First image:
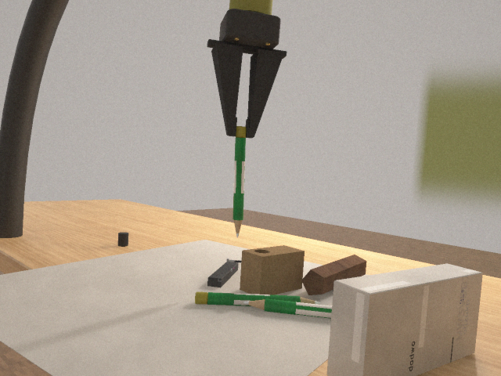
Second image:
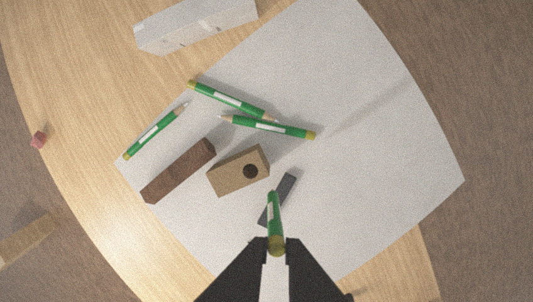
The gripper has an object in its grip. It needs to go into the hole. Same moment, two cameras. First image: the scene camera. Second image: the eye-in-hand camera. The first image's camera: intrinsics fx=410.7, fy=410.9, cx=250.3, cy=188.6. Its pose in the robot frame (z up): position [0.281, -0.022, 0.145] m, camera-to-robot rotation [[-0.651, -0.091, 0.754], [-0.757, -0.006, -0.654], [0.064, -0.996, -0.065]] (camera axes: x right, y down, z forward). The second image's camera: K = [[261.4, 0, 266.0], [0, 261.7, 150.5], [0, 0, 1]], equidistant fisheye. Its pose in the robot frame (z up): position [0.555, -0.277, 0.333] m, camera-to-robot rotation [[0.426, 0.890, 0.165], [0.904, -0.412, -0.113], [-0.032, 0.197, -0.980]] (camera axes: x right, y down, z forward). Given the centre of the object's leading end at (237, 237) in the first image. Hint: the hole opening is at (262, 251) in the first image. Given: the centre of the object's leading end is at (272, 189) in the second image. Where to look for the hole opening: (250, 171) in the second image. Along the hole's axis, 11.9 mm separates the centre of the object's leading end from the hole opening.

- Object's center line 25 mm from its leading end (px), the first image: (238, 216)
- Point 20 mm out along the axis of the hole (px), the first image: (263, 233)
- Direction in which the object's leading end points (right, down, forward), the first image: [-0.03, 1.00, 0.09]
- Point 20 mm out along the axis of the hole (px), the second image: (248, 176)
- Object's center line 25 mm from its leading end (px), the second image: (272, 197)
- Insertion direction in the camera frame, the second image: [0.03, -0.20, 0.98]
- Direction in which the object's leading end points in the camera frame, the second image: [0.00, -0.19, 0.98]
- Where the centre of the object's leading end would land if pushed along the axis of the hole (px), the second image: (272, 185)
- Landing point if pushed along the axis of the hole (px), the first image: (236, 248)
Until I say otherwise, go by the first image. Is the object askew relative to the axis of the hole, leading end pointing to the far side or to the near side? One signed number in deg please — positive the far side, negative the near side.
1.2
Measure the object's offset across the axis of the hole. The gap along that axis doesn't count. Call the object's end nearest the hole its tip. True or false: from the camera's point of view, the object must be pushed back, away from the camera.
False
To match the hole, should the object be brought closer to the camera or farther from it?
Closer
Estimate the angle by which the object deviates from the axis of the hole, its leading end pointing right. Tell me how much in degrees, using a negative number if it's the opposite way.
1.7
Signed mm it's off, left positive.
29.1 mm
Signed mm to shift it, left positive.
-29.1 mm
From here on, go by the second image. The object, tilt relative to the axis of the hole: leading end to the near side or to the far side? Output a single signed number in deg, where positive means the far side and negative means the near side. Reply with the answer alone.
1.0
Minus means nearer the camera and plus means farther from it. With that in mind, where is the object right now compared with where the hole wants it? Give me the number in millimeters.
+12.7 mm
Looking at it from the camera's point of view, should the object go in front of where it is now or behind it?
front
